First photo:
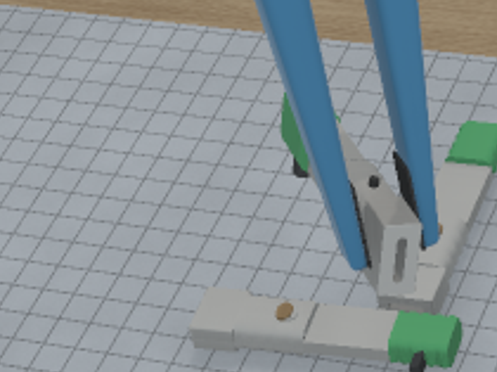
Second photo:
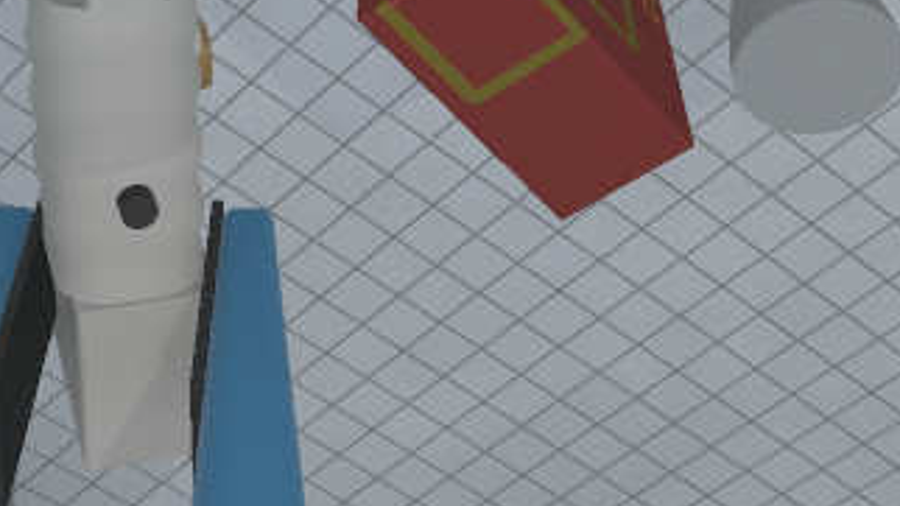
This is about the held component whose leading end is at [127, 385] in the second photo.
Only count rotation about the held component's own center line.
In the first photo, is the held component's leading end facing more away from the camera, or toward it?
Toward
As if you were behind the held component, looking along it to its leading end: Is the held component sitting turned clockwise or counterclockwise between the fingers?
Counterclockwise
